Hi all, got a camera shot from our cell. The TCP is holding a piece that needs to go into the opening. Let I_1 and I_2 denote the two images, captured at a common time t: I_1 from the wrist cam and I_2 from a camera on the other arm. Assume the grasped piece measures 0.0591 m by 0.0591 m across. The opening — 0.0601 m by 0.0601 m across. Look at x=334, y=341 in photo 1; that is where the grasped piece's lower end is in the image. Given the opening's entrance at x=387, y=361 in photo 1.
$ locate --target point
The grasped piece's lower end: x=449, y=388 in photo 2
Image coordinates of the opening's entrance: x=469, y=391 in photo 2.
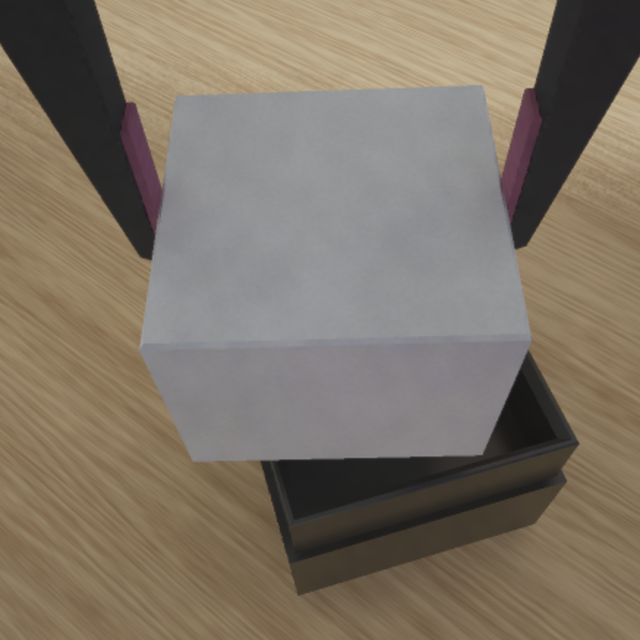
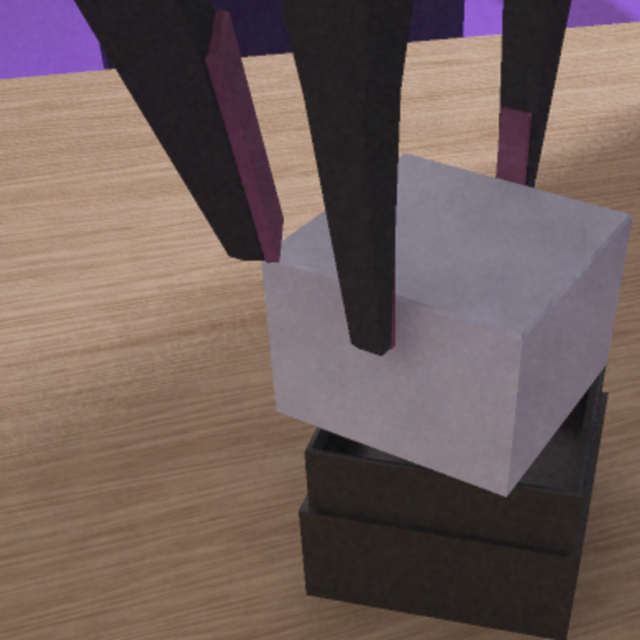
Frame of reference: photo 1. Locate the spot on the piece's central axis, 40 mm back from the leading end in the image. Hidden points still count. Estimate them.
x=331, y=201
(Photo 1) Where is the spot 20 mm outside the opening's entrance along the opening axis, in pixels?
x=393, y=307
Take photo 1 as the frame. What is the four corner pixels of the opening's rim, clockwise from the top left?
x=236, y=297, x=458, y=241, x=560, y=434, x=300, y=509
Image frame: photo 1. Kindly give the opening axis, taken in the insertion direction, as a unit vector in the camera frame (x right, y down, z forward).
[0.03, 0.45, 0.89]
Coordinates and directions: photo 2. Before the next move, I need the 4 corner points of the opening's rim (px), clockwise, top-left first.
x=384, y=314, x=597, y=346, x=570, y=485, x=321, y=444
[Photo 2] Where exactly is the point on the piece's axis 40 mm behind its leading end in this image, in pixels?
x=455, y=234
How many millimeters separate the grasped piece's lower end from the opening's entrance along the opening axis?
8.9 mm
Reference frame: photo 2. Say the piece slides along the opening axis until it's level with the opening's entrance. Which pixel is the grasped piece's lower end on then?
x=447, y=418
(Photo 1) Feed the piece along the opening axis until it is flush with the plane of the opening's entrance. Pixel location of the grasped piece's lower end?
x=334, y=364
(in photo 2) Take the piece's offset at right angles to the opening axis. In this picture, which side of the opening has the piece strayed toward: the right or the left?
It has strayed toward the left.
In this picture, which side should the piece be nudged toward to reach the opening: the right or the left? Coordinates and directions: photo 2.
It should be nudged toward the right.
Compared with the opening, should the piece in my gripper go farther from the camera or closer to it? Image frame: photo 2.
It should go farther from the camera.
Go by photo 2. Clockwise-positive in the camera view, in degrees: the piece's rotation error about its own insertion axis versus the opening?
16.0°
